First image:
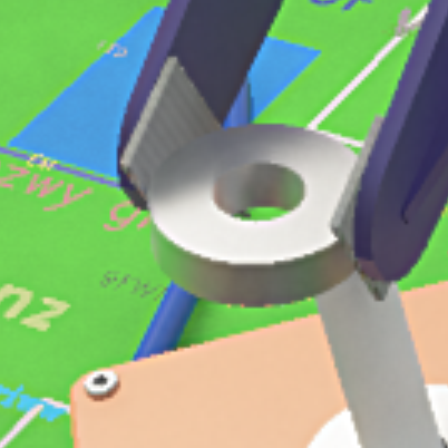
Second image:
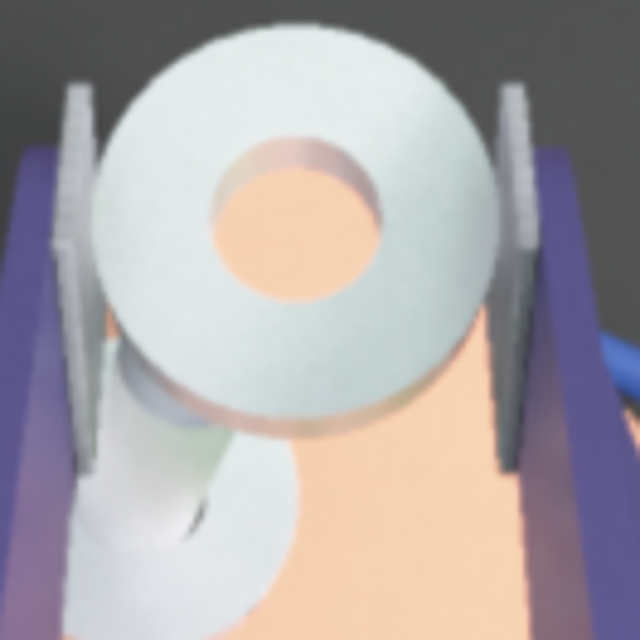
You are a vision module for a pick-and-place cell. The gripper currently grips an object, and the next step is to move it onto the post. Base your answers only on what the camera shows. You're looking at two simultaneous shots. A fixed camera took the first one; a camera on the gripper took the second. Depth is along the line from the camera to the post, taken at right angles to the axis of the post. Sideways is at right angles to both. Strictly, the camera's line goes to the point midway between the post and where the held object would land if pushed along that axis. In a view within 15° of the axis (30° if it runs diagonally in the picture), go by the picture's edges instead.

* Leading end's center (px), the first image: [262, 236]
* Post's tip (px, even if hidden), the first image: [339, 235]
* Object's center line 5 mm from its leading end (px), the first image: [260, 207]
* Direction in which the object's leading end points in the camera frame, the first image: [0.07, 0.86, 0.51]
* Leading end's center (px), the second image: [295, 248]
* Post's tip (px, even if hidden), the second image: [193, 348]
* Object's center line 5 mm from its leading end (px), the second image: [295, 228]
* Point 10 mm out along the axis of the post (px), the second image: [211, 303]
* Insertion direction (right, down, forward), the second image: [-0.16, 0.37, 0.92]
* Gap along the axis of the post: 4 mm
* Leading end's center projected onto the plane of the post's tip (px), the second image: [286, 267]
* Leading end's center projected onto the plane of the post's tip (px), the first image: [269, 260]
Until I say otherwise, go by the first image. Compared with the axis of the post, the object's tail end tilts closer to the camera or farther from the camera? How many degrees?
2° closer
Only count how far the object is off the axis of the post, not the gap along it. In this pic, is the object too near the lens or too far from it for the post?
Too near
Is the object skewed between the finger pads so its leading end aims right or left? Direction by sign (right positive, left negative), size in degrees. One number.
0
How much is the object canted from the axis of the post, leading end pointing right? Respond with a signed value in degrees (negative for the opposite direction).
-10
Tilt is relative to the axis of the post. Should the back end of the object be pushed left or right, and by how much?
Left, 10°
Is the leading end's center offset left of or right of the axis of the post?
Left
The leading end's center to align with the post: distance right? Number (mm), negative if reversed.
10
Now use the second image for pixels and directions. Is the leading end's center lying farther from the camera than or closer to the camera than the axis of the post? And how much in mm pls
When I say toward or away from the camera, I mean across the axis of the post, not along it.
9 mm farther
